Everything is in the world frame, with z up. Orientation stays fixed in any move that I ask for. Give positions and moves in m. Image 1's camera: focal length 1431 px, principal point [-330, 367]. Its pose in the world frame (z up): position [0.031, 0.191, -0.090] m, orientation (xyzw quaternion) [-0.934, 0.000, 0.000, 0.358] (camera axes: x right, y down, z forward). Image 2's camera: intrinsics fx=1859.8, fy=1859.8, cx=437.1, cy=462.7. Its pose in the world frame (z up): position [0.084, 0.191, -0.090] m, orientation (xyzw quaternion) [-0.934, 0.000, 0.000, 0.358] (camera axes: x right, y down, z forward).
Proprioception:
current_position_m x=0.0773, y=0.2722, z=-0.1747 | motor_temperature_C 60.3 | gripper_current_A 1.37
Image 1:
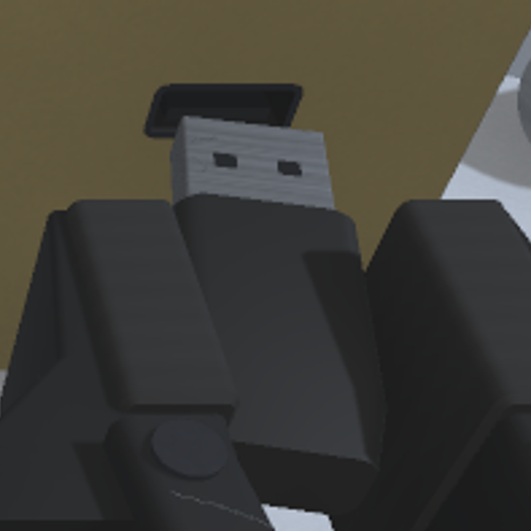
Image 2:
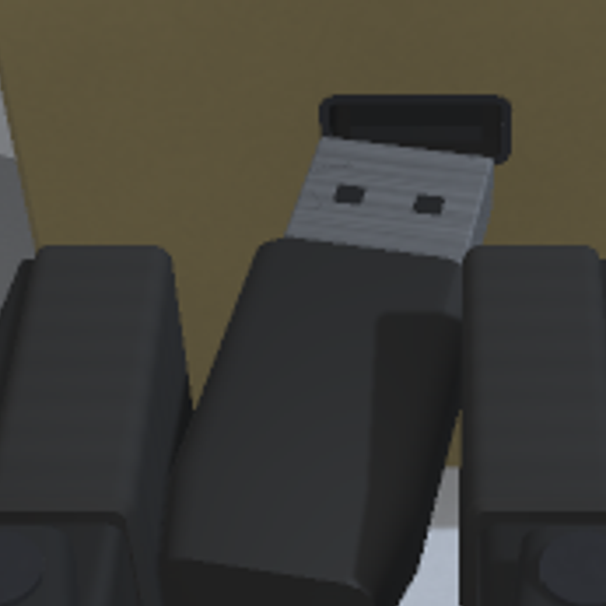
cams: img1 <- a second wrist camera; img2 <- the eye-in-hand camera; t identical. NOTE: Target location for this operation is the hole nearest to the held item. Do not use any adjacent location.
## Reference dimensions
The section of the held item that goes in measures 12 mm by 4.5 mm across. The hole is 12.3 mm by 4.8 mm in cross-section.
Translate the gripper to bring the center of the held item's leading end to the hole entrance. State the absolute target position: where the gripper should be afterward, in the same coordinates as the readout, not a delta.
x=0.0778, y=0.2794, z=-0.1769

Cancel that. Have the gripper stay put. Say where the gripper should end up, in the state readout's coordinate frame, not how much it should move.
x=0.0773, y=0.2722, z=-0.1747
